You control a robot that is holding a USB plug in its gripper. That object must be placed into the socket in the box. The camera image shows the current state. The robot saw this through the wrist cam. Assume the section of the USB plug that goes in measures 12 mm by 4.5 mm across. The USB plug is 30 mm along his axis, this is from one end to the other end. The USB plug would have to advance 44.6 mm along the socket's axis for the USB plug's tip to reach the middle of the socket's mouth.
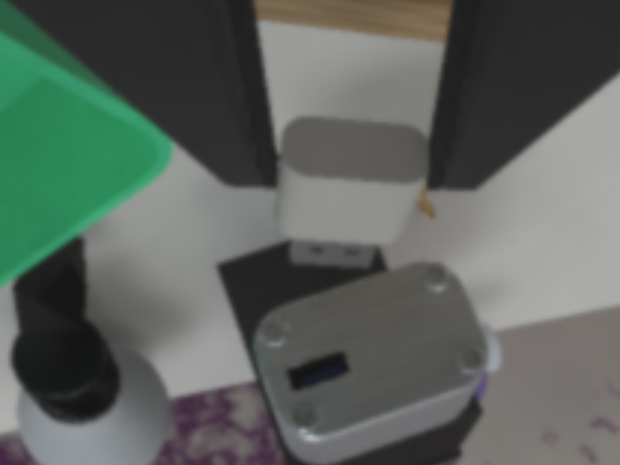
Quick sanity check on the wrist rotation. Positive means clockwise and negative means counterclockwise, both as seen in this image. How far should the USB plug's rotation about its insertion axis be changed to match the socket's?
-20.5°
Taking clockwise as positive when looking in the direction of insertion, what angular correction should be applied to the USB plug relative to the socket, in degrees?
-20.5°
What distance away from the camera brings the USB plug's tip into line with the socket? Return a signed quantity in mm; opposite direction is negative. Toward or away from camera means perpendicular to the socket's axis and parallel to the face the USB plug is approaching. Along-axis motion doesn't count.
-5
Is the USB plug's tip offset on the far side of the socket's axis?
Yes
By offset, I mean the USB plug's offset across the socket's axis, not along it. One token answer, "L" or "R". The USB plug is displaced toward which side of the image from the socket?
R
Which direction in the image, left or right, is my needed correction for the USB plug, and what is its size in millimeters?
Left, 4 mm
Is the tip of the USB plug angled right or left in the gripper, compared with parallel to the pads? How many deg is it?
Left, 7.2°
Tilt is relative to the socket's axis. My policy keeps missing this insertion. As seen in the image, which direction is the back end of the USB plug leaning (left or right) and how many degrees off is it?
Right, 7.0 degrees
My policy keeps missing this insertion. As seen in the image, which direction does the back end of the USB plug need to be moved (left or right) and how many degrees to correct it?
Left, 7.0 degrees
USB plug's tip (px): (330, 252)
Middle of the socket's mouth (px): (318, 370)
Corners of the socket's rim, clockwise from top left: (285, 369), (342, 349), (351, 372), (293, 392)
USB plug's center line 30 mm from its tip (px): (357, 150)
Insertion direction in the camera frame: [-0.02, 0.21, 0.98]
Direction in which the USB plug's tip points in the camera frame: [-0.14, 0.17, 0.97]
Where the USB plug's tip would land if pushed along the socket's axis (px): (334, 346)
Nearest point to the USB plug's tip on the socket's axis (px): (308, 284)
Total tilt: 7.5°
